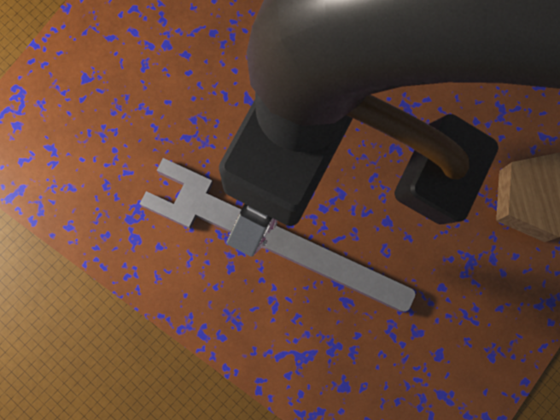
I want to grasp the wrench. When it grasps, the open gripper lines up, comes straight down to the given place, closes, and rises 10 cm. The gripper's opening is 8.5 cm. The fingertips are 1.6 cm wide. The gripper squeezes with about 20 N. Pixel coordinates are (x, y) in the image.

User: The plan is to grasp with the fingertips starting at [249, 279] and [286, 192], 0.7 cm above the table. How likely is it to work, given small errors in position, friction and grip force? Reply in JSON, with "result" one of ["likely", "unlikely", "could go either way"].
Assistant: {"result": "likely"}
